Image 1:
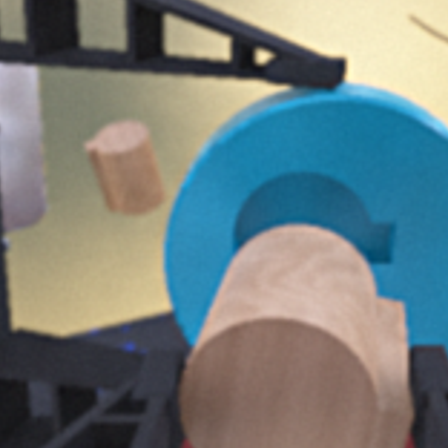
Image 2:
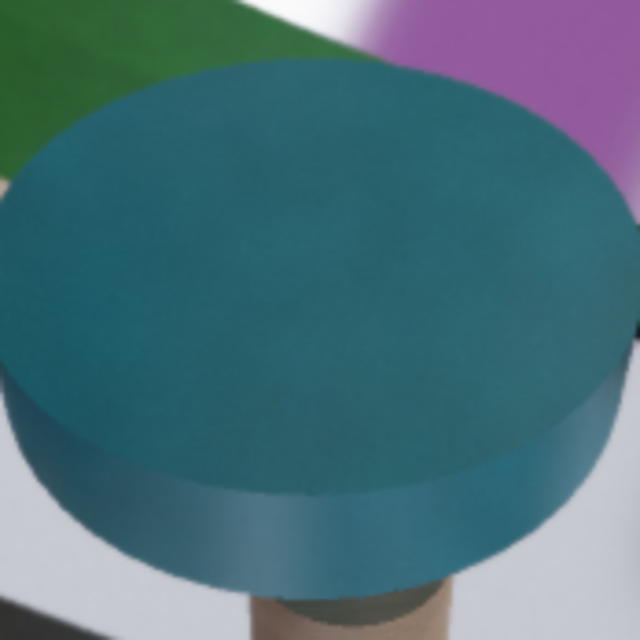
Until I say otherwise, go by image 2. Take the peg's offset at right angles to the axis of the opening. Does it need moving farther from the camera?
Yes.
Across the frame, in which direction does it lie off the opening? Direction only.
left
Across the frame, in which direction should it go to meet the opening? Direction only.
right
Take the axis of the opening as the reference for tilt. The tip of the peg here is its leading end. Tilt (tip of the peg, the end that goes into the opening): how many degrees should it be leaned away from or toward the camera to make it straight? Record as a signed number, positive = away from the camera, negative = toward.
-5°
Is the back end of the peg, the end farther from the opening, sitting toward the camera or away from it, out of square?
Toward the camera
